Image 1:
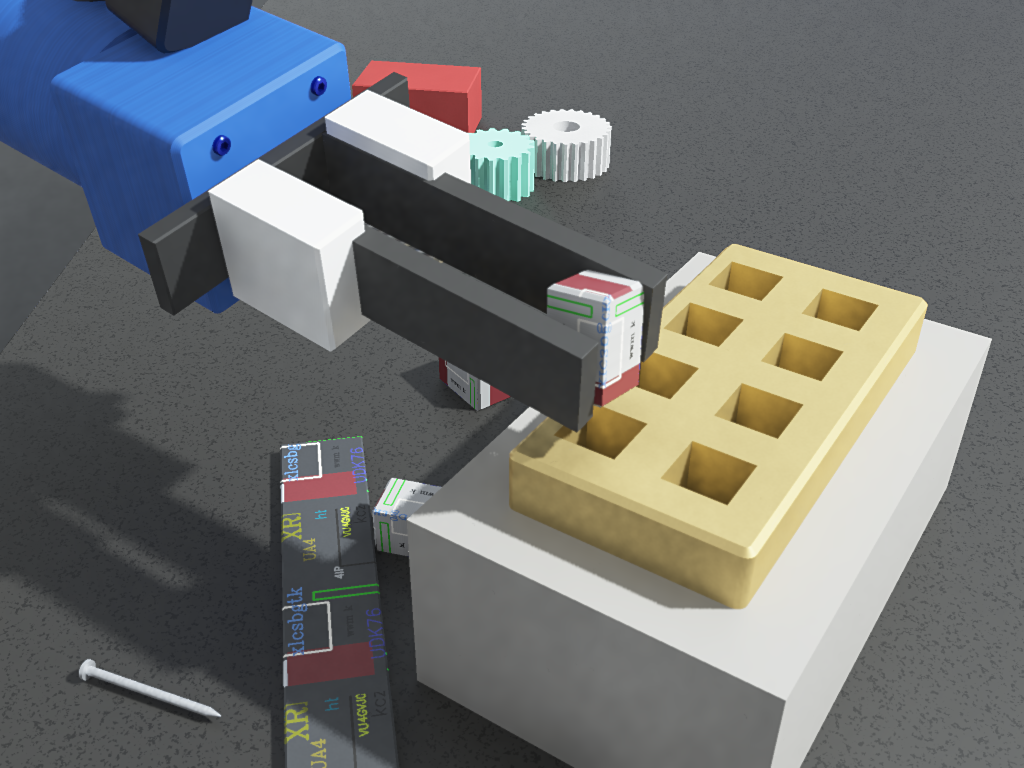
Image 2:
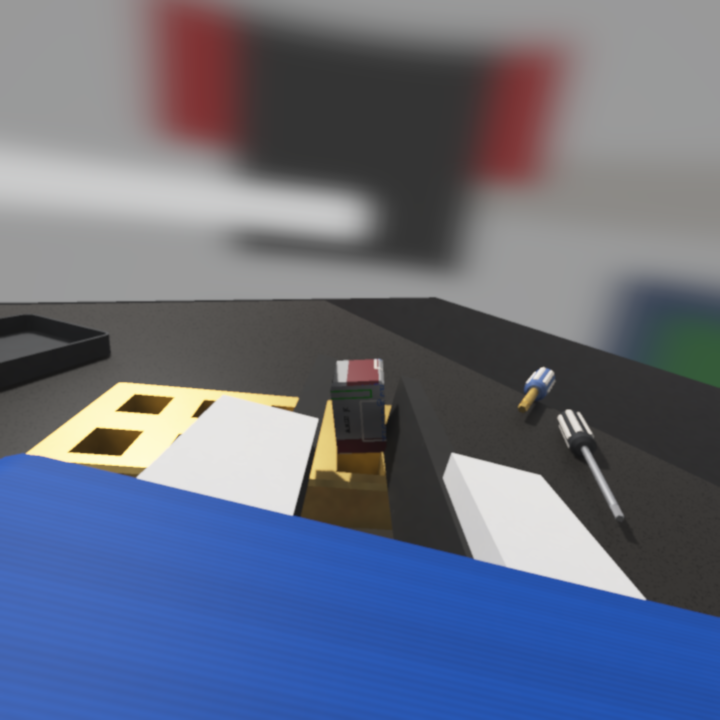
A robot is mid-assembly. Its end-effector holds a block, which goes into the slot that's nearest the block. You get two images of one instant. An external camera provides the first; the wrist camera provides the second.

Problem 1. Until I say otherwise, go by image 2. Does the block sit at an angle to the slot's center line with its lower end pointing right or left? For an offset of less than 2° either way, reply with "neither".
Right
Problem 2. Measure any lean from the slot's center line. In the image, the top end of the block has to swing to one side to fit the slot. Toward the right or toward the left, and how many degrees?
Toward the right, 9°
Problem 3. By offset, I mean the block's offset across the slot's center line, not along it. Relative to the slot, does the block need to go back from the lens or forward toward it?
Back from the lens, 3.3 mm.
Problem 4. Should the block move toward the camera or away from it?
away
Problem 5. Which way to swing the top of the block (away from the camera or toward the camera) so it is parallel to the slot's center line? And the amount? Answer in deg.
Away, 8°
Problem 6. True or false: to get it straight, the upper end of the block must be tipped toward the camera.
False
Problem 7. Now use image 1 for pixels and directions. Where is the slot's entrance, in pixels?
[600, 429]
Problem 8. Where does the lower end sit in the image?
[591, 390]
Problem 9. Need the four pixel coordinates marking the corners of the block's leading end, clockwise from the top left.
[550, 392], [583, 374], [632, 388], [600, 407]
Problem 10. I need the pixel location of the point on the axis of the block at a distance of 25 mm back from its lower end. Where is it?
[596, 288]
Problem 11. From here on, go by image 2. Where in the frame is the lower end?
[362, 439]
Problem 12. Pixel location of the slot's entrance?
[359, 459]
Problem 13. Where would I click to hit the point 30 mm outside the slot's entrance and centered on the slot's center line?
[370, 380]
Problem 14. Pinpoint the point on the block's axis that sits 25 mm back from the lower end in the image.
[357, 373]
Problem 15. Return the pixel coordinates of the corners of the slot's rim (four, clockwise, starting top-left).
[336, 445], [381, 448], [385, 475], [336, 472]
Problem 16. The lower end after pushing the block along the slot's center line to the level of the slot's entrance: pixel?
[359, 465]
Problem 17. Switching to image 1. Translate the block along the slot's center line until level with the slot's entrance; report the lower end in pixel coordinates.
[589, 423]
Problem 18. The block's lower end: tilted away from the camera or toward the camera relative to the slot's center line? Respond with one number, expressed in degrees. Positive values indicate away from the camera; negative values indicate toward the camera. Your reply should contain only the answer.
-12
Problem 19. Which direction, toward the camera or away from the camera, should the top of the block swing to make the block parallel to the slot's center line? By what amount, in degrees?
Toward, 12°
